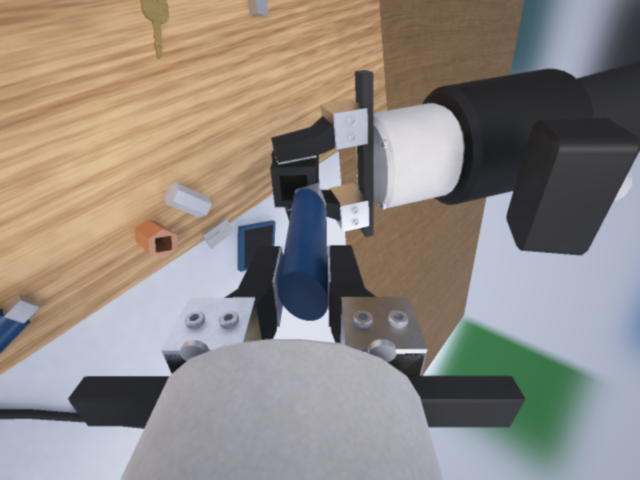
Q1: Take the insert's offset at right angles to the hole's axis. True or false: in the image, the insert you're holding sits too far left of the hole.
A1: False

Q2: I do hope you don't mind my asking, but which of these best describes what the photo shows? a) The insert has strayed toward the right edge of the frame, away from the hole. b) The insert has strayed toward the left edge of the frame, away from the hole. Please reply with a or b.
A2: a

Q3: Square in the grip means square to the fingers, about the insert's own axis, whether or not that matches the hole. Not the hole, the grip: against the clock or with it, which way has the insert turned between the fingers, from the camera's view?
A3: against

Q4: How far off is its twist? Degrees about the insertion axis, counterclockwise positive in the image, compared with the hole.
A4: +17

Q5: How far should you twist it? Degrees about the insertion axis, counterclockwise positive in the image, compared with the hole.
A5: -17

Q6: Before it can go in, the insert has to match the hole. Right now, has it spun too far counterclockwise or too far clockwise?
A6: counterclockwise

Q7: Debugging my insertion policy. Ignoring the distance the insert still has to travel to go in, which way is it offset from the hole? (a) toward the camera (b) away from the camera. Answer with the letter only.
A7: b
